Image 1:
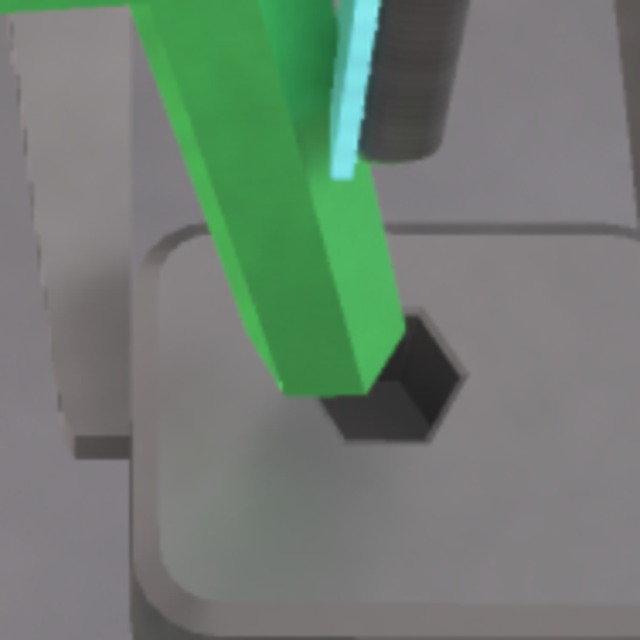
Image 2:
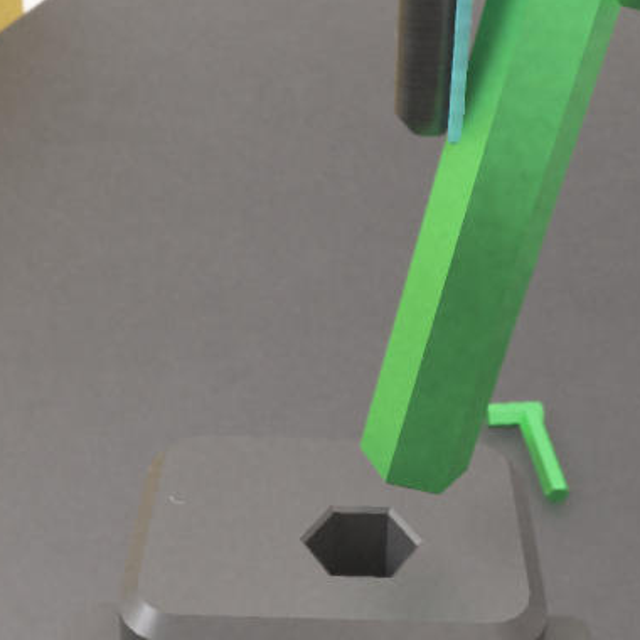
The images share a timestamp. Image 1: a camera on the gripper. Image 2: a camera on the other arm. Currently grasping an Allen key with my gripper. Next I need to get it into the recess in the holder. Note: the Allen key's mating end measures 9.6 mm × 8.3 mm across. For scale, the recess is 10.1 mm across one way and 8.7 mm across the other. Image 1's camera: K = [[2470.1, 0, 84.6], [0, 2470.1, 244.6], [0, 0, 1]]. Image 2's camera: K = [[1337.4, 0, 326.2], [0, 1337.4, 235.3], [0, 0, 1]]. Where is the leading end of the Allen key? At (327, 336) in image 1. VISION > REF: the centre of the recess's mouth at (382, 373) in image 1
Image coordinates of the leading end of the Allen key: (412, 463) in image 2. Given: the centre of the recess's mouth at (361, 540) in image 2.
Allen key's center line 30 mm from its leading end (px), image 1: (257, 96)
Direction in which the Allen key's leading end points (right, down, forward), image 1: [0.20, 0.44, 0.88]
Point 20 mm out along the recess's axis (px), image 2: (368, 350)
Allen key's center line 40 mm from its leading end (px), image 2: (542, 37)
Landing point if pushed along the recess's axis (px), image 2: (407, 534)
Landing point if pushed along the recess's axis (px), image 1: (317, 386)
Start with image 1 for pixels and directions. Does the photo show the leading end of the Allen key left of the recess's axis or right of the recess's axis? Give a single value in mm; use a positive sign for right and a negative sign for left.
-3.9
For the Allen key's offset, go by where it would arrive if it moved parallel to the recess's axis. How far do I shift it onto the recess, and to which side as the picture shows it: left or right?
3.9 mm to the right
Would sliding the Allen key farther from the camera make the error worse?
No
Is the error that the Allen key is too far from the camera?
No
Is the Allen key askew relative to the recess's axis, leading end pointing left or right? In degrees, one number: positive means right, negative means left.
+11.0
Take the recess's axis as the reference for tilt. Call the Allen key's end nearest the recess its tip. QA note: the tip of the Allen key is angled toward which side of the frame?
Right
